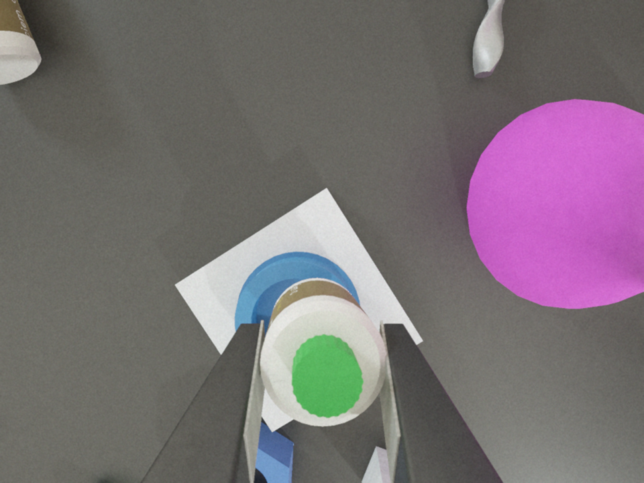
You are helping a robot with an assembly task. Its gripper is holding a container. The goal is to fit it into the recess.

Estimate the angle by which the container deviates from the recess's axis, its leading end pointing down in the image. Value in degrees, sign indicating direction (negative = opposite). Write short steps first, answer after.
Leading end at x=316, y=322
50 mm back along its center line: x=324, y=364
If it were straight, that would be at x=308, y=375
The difference has a component of 10.1 px up in the image
At about 4.14 px/mm, that's 10.1 / 4.14 = 2.4 mm
Its tail end leans asin(2.4 / 50) = 3° that way, so its leading end points down in the image
=> 3
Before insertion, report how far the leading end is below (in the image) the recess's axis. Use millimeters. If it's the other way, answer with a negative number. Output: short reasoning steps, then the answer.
Leading end at x=316, y=322, recess at x=295, y=322
Gap along the axis ≈ 10.8 mm
Pushed straight in, it lands at x=317, y=314
Its miss has a component of 8.4 px up in the image
Scale that way ≈ 2.74 px/mm
Offset = 8.4 / 2.74 = 3.1 mm
=> -3.1
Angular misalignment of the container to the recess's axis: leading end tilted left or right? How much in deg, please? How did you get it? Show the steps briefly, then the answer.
Leading end at x=316, y=322
50 mm back along its center line: x=324, y=364
If it were straight, that would be at x=308, y=375
The difference has a component of 15.7 px right
At about 4.25 px/mm, that's 15.7 / 4.25 = 3.7 mm
Its tail end leans asin(3.7 / 50) = 4° that way, so its leading end points left
=> left, 4 degrees
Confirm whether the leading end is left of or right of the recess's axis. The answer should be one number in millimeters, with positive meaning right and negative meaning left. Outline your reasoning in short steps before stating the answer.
Leading end at x=316, y=322, recess at x=295, y=322
Gap along the axis ≈ 10.8 mm
Pushed straight in, it lands at x=317, y=314
Its miss has a component of 21.6 px right
Scale that way ≈ 2.79 px/mm
Offset = 21.6 / 2.79 = 7.7 mm
=> 7.7
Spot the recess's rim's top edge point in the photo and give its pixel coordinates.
x=295, y=278
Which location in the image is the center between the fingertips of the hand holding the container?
x=322, y=344
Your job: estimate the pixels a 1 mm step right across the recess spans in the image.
2.8
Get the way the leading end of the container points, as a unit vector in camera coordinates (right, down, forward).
[-0.05, -0.04, 1.00]
